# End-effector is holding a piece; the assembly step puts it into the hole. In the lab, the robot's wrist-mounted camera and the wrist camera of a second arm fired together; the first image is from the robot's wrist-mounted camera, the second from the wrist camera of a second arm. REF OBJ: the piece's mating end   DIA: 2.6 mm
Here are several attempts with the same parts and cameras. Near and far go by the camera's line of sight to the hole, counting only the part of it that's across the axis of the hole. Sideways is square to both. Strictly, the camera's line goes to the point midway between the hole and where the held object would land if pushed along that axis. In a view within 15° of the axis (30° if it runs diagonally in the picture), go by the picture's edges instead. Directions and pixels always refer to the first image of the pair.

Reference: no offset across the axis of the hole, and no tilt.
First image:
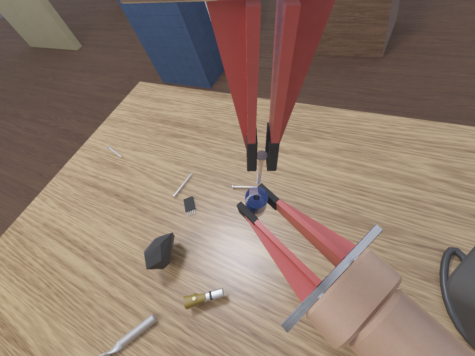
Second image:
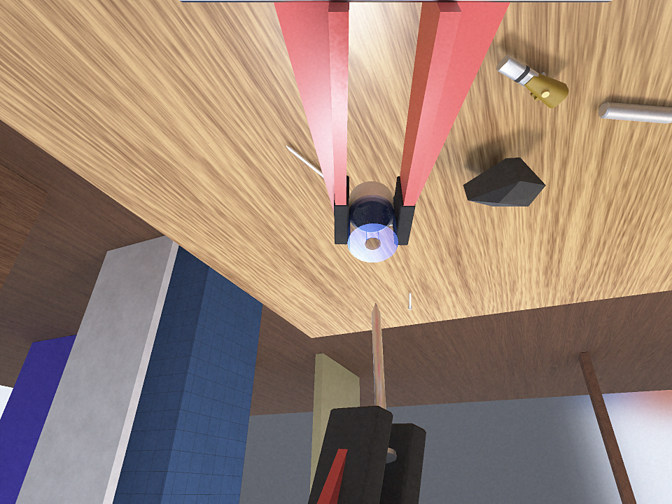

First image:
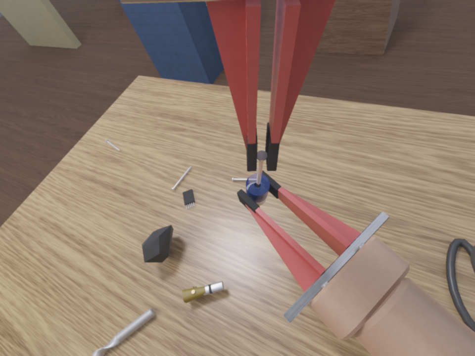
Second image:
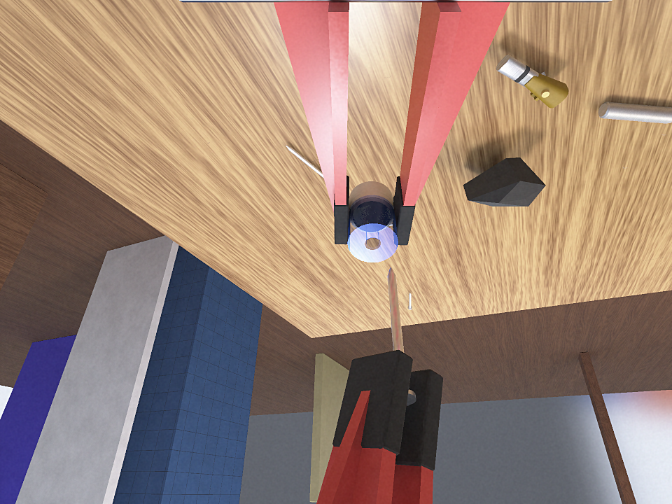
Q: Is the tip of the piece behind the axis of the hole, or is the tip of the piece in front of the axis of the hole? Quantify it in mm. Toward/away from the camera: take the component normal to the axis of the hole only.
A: In front, 6.5 mm
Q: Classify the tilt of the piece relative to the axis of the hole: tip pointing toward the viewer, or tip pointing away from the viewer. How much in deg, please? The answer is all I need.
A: 0°
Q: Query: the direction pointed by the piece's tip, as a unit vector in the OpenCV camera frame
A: [0.02, 0.37, 0.93]

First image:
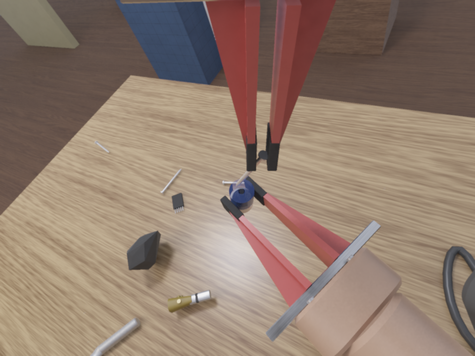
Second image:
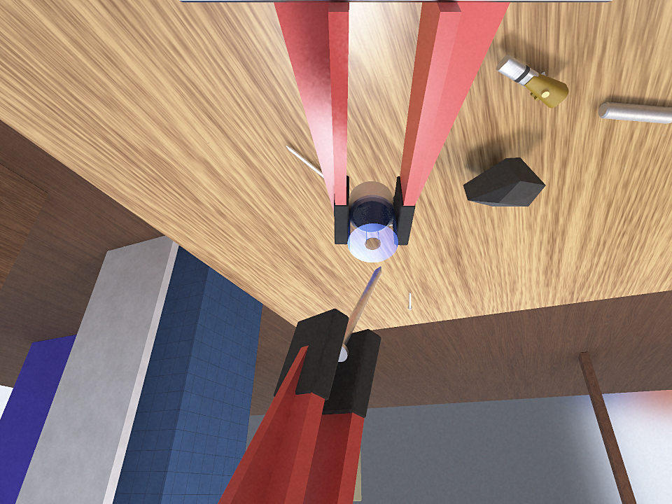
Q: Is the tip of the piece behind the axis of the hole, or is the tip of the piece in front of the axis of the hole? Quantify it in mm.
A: Behind, 0.2 mm
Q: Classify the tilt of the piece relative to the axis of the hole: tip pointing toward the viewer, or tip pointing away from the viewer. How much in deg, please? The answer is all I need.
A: Toward, 2°
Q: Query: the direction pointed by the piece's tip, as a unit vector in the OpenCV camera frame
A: [-0.34, 0.40, 0.85]

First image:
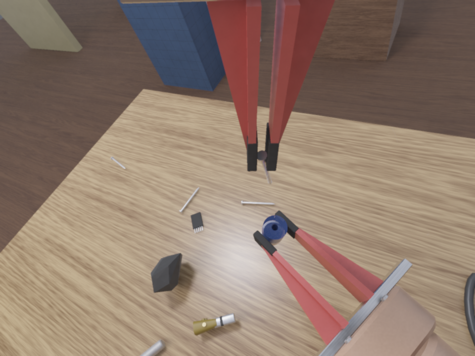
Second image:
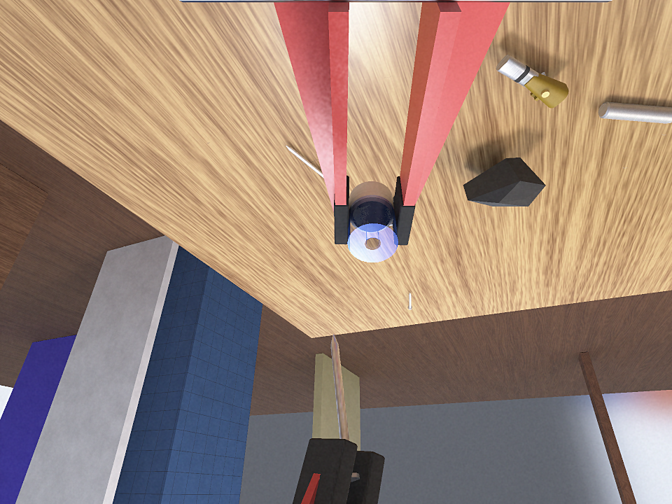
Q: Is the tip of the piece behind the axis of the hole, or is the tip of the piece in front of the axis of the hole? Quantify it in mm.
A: Behind, 20.7 mm
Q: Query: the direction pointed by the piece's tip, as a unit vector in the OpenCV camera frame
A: [0.22, 0.37, 0.90]

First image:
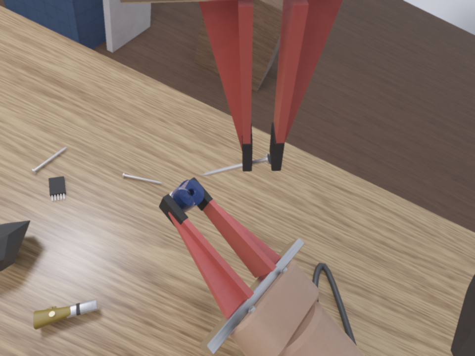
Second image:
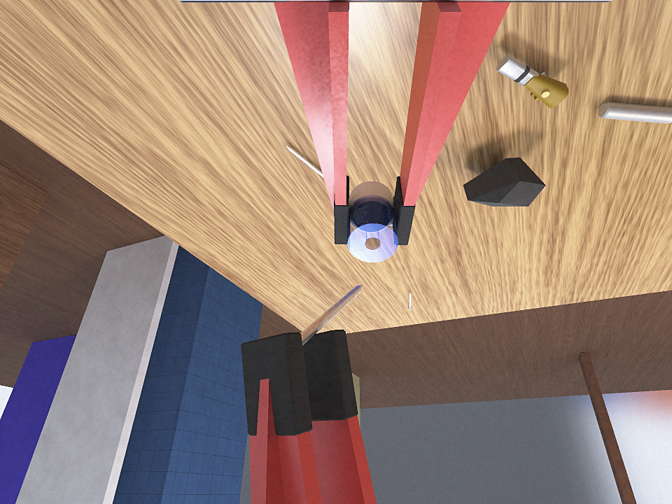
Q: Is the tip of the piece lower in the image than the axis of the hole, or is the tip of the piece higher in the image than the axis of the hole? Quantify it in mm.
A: Higher, 5.8 mm
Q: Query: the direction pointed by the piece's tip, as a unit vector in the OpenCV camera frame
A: [-0.89, 0.20, 0.41]
